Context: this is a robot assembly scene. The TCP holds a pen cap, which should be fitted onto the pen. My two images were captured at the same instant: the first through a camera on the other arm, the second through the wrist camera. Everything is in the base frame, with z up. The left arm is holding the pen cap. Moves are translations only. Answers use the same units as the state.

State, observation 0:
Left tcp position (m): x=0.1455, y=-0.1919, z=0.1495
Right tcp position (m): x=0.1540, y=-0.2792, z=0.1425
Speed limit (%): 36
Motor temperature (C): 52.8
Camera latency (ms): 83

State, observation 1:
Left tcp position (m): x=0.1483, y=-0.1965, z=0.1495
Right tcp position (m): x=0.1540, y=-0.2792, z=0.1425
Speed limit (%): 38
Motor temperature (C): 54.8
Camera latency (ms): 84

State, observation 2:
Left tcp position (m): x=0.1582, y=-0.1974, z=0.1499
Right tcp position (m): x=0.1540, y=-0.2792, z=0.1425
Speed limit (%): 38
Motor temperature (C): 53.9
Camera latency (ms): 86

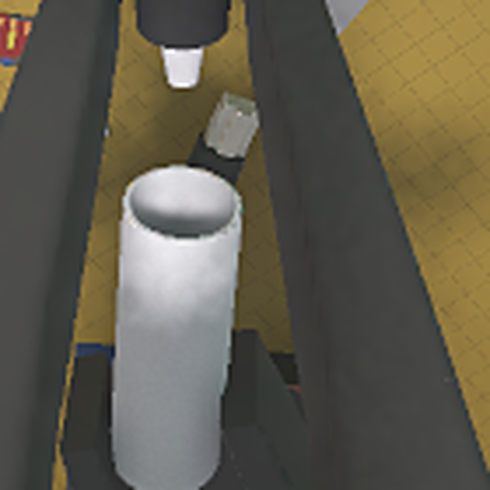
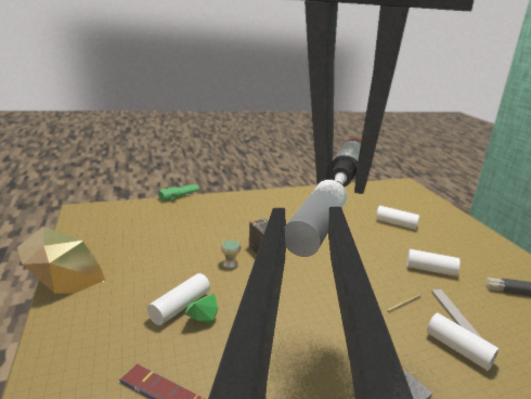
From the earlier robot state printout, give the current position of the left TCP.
x=0.1582, y=-0.1974, z=0.1499
